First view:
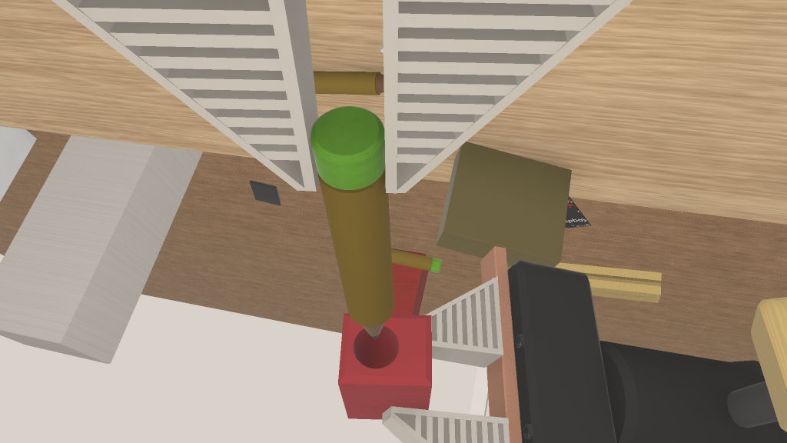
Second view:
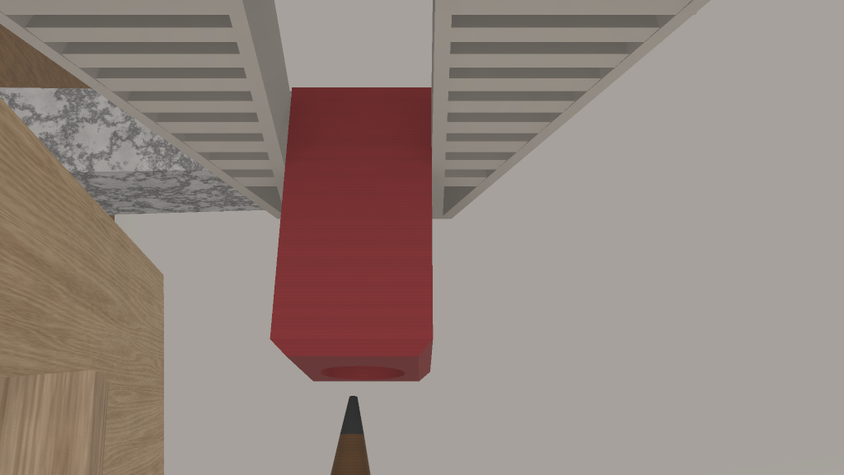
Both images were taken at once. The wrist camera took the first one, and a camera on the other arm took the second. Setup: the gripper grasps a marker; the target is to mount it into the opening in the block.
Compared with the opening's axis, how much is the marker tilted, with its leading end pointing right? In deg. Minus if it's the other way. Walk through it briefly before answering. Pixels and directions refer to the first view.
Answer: Leading end at [375, 337]
50 mm back along its center line: [365, 262]
If it were straight, that would be at [368, 262]
The difference has a component of 3.0 px left
At about 4.03 px/mm, that's 3.0 / 4.03 = 0.7 mm
Its tail end leans asin(0.7 / 50) = 1° that way, so its leading end points right
Answer: +1
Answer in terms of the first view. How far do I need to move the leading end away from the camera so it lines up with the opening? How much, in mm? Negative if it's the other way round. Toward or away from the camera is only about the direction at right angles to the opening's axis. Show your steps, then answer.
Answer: The first view: leading end at [375, 337], opening at [376, 346]
The second view: leading end at [353, 396], opening at [362, 373]
Let g be the gap along the axis, d the offset away from the first view's camera, and s the offset to the right in the first view
s ≈ 0.0 mm
In the first view it looks 2.8 mm out along the axis: 0.35 g + 0.94 d = 2.8
In the second view it looks 3.9 mm out along the axis: 0.99 g + 0.04 d - 0.15 s = 3.9
Solving: g = 3.9 mm, d = 1.5 mm
Answer: -1.5
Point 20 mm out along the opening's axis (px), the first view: [373, 322]
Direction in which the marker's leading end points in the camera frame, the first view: [0.03, 0.54, 0.84]
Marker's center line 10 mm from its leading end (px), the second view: [351, 458]
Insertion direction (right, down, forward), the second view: [0.00, -0.93, 0.36]
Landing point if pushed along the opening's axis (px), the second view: [354, 373]
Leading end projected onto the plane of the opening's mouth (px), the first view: [375, 342]
